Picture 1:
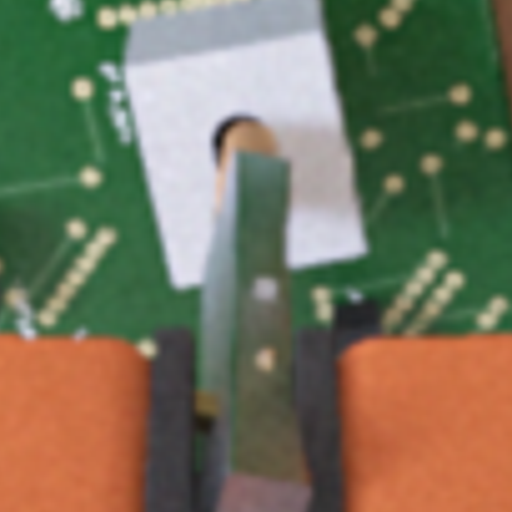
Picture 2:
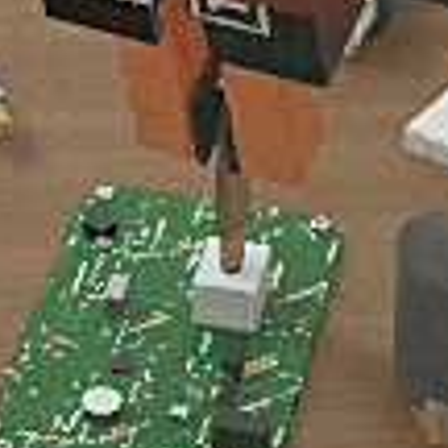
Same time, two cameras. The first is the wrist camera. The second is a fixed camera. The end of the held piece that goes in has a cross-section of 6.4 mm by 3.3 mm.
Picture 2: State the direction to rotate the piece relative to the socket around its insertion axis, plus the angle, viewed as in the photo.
counterclockwise, 24°
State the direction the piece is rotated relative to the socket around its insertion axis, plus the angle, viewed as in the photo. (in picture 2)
clockwise, 24°
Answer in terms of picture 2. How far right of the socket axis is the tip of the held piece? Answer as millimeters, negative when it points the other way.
0.0
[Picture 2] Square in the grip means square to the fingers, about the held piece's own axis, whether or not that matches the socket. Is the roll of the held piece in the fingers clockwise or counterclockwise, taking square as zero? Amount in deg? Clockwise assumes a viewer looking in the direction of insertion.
Clockwise, 13°
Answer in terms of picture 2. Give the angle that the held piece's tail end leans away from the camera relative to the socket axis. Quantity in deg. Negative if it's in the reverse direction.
0
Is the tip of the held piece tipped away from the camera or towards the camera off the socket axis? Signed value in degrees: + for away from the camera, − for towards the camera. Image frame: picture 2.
0
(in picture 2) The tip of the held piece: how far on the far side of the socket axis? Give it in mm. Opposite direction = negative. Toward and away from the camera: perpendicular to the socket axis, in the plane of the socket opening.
0.0
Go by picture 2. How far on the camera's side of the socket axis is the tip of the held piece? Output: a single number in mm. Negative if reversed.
0.0
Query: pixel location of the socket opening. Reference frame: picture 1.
(246, 163)
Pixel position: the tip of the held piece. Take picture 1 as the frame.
(246, 164)
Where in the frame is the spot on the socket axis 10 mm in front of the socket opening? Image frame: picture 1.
(246, 229)
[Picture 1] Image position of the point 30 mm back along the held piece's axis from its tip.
(246, 400)
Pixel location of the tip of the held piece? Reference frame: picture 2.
(232, 263)
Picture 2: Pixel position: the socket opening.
(232, 264)
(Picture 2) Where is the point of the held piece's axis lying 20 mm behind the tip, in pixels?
(233, 180)
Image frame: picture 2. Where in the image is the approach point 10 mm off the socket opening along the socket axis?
(232, 223)
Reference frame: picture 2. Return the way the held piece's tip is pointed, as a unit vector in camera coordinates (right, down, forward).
[0.04, 0.92, 0.40]
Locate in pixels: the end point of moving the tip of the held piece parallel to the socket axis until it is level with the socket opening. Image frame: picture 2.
(232, 264)
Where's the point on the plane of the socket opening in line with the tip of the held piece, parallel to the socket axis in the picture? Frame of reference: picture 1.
(246, 163)
